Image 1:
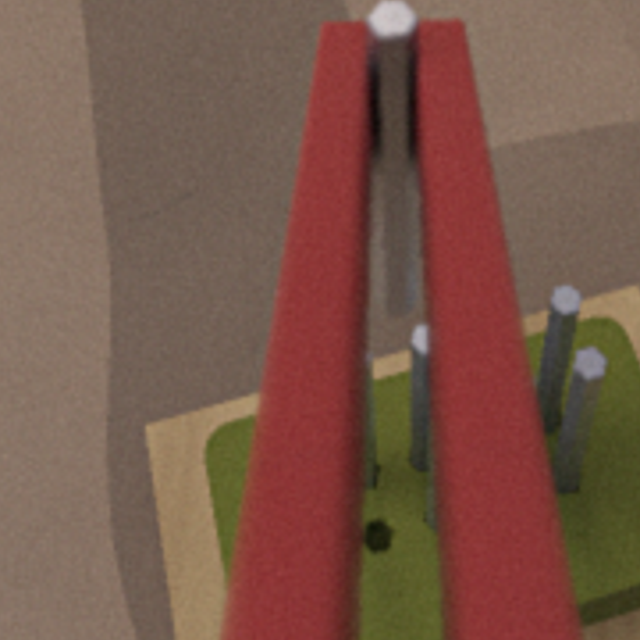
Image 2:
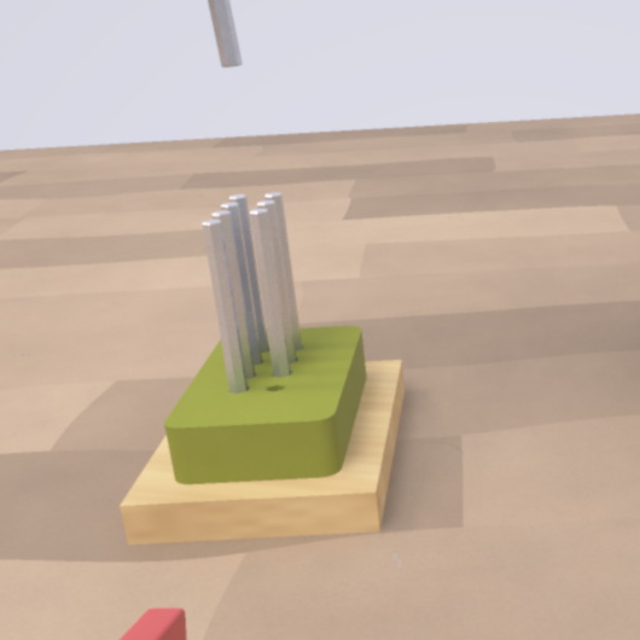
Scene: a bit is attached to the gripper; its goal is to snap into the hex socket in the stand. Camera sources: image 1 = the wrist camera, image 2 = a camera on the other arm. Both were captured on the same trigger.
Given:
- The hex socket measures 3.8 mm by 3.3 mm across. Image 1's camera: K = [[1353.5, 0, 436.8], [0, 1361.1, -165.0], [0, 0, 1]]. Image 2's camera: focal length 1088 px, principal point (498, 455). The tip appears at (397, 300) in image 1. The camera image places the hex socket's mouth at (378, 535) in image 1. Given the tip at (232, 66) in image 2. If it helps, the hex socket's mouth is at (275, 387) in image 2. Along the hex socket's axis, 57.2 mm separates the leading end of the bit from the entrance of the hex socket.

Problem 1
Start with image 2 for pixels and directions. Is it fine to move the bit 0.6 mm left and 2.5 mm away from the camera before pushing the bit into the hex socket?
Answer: Not yet. That move goes the wrong way. Tilt the bit's back end 3.5° right, pivoting on its tip. Twist it 14.6° counterclockwise, as seen from its back end. Shift the bit 0.6 mm left and 2.5 mm toward the camera. Then push it straight in.
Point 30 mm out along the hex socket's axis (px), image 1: (373, 433)
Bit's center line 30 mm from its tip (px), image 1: (393, 75)
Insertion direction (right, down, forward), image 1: [-0.01, 0.70, 0.72]
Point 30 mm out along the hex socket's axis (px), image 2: (252, 229)
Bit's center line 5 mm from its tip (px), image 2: (225, 35)
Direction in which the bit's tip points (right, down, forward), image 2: [0.12, 0.91, 0.40]
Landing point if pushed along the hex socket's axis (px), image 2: (278, 382)
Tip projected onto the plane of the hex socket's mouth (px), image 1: (400, 529)

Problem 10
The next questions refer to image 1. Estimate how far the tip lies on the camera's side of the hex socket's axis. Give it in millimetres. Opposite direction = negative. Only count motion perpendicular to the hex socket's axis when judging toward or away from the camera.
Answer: -0.5
